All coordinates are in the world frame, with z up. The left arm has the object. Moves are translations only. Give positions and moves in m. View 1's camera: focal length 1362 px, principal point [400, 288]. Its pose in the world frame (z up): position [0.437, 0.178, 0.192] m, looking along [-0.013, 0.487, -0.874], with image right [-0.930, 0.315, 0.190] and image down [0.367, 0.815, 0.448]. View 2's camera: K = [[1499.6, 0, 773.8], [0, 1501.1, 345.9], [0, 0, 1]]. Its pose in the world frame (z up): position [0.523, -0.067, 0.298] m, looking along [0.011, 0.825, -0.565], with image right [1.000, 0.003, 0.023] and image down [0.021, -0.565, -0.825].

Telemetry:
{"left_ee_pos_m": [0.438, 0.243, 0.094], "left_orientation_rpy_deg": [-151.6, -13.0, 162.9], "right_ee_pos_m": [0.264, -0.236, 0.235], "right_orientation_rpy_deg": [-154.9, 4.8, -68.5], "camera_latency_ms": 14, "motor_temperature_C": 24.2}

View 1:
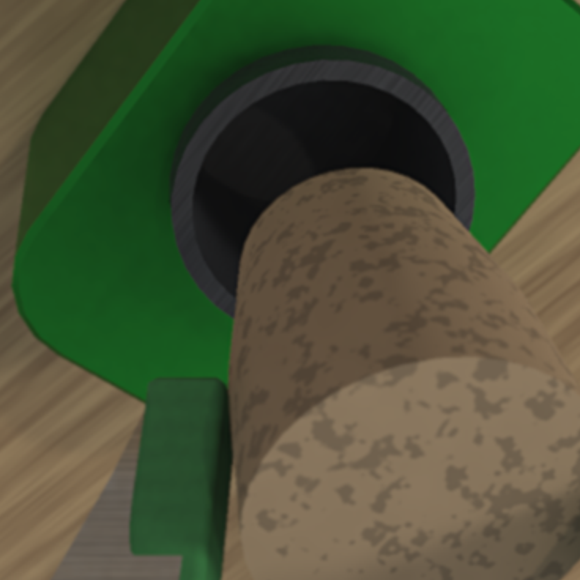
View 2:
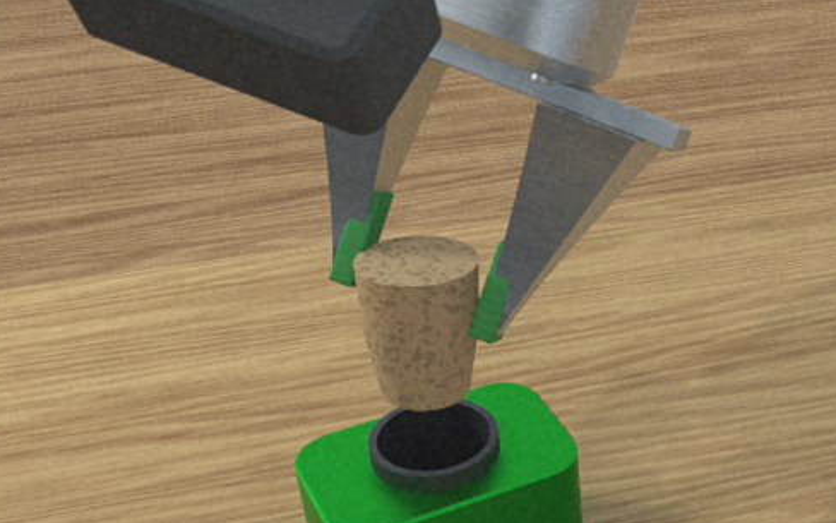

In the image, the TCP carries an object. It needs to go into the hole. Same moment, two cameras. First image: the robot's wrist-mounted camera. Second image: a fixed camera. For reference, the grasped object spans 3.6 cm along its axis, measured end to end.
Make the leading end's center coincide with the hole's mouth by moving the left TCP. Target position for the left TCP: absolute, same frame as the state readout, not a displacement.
[0.438, 0.243, 0.079]

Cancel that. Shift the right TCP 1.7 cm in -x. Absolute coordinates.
[0.247, -0.236, 0.235]
